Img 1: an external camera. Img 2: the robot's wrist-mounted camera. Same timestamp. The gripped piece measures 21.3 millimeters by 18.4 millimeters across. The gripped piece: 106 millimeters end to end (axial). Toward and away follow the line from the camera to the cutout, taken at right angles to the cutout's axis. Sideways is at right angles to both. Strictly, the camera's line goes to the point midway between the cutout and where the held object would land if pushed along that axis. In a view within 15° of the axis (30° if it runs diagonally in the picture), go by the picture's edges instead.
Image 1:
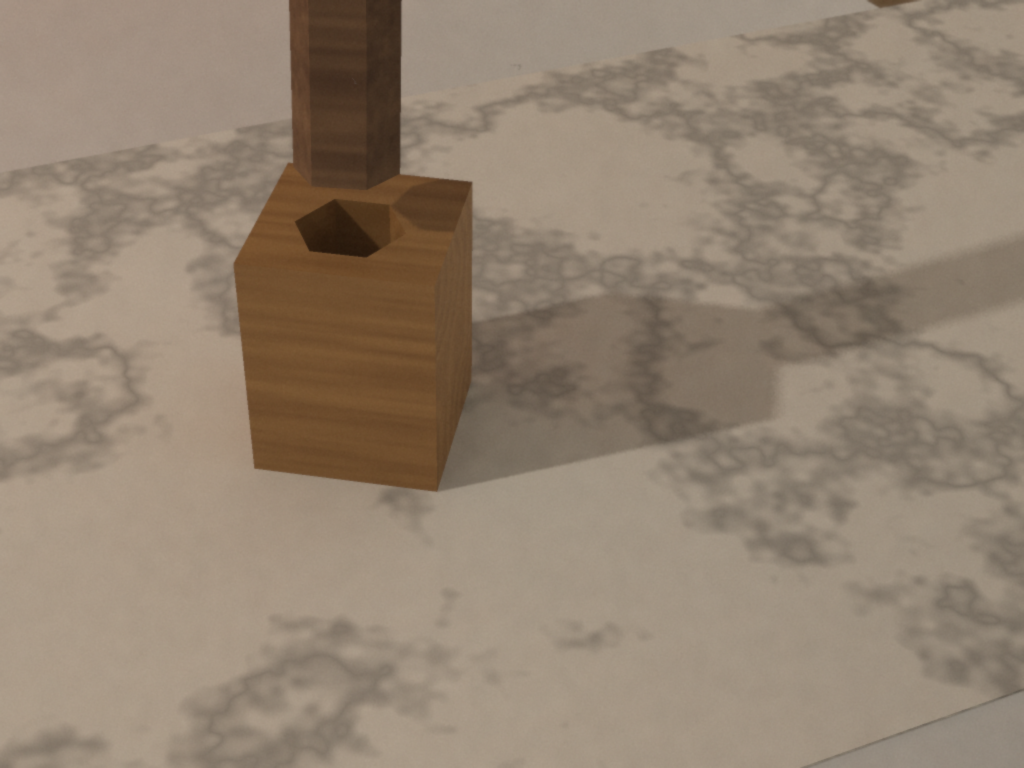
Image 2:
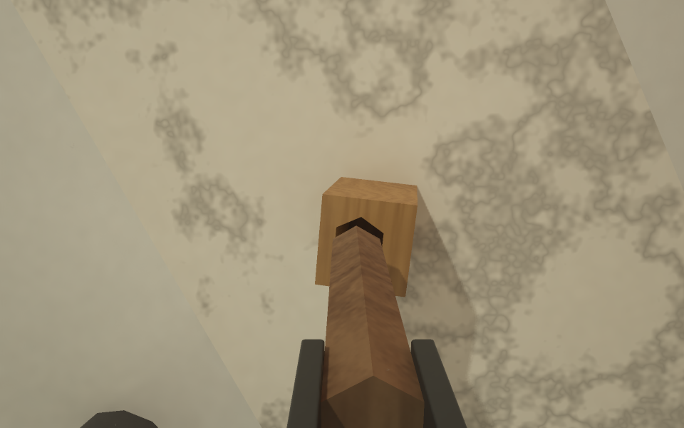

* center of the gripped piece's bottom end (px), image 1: [346, 170]
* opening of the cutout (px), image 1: [350, 227]
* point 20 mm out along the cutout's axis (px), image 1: [345, 140]
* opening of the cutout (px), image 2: [358, 243]
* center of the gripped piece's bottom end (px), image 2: [356, 251]
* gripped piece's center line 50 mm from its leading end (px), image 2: [360, 303]
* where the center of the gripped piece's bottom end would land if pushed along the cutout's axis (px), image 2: [359, 242]
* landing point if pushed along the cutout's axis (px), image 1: [349, 225]
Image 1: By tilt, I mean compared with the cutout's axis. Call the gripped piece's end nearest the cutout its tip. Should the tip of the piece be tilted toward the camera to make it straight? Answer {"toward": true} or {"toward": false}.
{"toward": false}
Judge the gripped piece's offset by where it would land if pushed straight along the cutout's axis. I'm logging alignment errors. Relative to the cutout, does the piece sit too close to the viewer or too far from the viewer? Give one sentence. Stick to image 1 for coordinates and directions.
It sits too far from the viewer.
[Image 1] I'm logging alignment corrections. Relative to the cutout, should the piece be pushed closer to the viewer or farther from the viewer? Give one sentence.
It should be pushed closer to the viewer.
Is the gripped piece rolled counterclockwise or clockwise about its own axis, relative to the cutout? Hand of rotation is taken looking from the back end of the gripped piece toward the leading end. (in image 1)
counterclockwise
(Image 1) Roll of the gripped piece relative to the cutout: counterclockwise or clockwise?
counterclockwise
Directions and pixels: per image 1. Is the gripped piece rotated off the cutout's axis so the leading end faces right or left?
left
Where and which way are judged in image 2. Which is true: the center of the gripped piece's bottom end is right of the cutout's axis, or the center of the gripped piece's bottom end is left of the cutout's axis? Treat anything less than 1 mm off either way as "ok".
ok
